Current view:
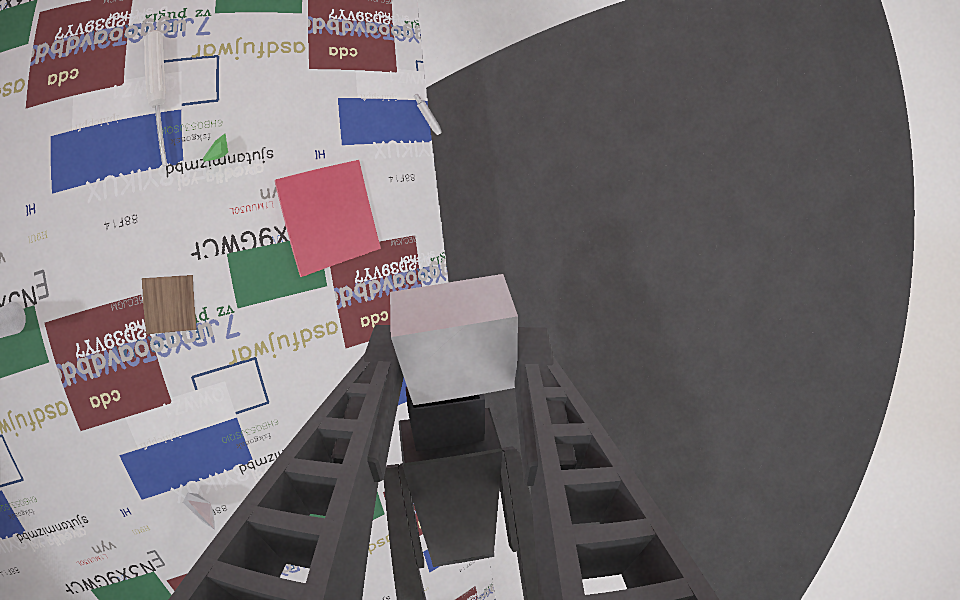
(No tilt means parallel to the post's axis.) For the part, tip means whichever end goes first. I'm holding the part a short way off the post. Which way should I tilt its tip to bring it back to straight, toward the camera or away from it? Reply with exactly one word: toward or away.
toward
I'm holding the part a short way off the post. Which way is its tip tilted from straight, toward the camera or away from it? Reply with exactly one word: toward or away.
away
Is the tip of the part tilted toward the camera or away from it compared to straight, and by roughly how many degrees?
Away from the camera, 8°
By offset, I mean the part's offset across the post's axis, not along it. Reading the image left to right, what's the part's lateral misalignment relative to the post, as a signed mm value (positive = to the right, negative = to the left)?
+4.3 mm
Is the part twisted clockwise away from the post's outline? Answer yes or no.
Yes
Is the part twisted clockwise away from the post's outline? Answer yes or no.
Yes
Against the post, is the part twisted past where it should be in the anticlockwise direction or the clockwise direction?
clockwise
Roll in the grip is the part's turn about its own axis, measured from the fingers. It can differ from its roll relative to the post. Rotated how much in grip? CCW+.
+10°
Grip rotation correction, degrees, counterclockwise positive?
-10°
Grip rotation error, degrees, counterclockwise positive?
+10°
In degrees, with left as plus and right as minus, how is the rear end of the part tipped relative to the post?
+4°
